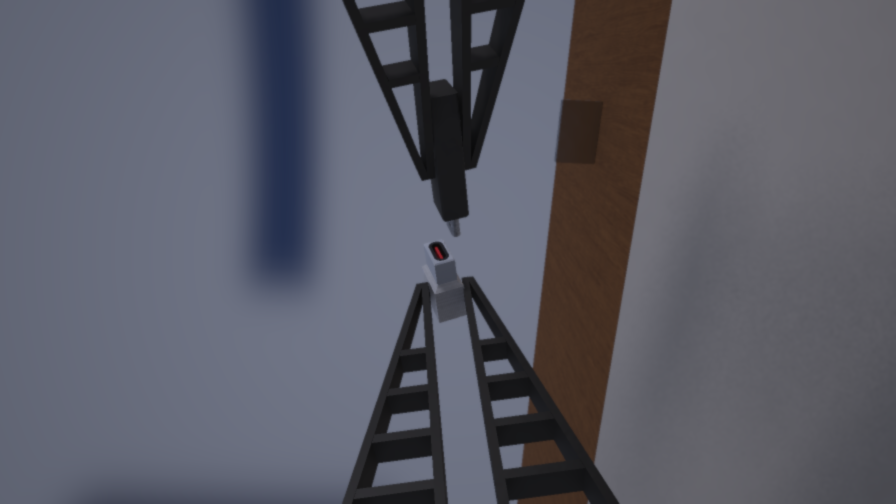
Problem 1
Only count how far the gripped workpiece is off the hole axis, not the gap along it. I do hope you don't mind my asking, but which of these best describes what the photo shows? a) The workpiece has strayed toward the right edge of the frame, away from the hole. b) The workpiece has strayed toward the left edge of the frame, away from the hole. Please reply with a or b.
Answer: a
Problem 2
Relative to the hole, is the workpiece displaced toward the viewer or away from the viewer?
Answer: Toward the viewer
